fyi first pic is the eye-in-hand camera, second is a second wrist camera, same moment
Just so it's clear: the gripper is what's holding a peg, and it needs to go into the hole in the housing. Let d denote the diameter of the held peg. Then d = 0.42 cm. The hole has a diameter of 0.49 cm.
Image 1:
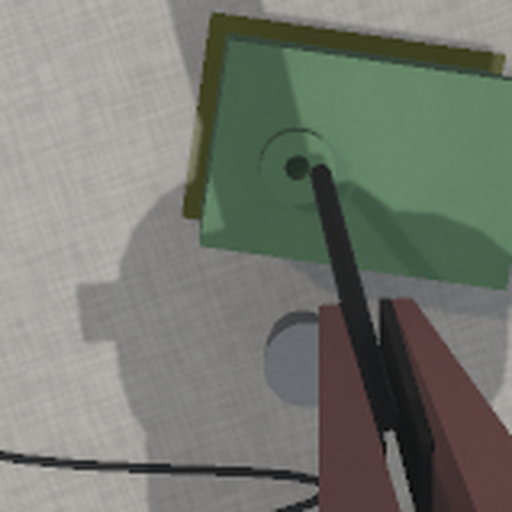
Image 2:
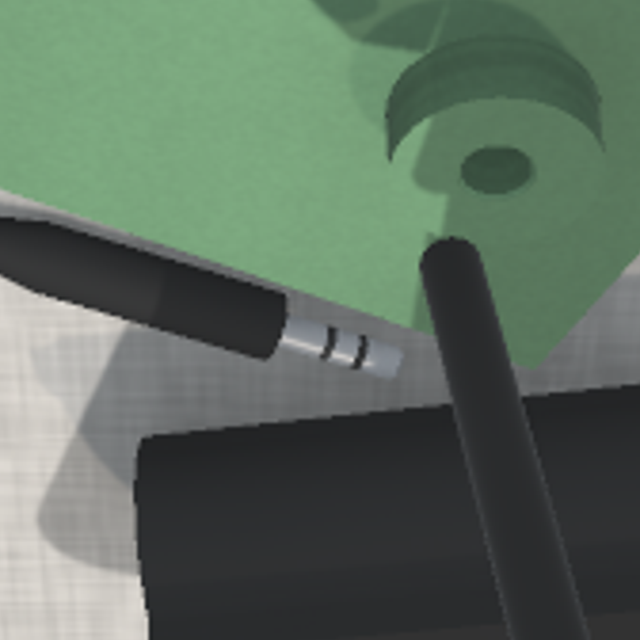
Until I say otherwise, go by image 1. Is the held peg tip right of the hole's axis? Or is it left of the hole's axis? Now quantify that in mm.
right, 3.6 mm

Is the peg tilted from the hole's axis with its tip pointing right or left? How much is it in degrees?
left, 2.3°

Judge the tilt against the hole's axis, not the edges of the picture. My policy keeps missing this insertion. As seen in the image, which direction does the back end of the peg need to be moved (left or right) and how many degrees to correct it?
Left, 2.3 degrees

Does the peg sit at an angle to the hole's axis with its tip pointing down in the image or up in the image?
up

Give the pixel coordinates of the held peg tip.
(320, 173)

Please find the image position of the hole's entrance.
(297, 168)

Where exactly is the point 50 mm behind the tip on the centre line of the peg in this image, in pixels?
(361, 334)

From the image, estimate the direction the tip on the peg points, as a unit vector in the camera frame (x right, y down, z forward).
[-0.02, -0.47, 0.88]

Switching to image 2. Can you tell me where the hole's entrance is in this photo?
(496, 173)

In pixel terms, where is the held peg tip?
(450, 264)

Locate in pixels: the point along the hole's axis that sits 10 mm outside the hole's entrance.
(503, 282)

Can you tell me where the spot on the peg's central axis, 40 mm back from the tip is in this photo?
(540, 605)

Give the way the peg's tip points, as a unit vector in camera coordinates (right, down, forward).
[-0.02, -0.47, 0.88]

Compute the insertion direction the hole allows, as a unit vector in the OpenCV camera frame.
[0.04, -0.74, 0.67]

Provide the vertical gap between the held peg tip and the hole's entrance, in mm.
9.2 mm

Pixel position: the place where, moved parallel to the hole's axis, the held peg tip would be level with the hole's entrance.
(445, 165)

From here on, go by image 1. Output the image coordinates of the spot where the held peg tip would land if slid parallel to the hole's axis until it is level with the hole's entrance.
(316, 166)

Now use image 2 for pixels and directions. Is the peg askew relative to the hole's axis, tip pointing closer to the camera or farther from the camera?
farther

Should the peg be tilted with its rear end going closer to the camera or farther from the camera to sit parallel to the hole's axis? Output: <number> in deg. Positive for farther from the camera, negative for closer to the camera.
+19.5
